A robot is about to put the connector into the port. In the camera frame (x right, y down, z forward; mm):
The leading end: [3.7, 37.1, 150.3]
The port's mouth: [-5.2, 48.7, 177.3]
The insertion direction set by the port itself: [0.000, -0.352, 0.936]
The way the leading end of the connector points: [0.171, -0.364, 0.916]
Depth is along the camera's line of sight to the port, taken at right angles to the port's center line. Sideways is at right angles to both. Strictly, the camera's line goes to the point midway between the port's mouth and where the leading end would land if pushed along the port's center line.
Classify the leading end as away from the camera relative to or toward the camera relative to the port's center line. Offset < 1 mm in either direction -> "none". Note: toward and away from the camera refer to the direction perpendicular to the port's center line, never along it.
Toward

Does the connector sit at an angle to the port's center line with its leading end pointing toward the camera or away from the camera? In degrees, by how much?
Toward, 1°

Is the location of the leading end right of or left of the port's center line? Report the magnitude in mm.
Right, 8.8 mm

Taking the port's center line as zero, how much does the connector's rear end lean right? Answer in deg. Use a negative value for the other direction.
-10
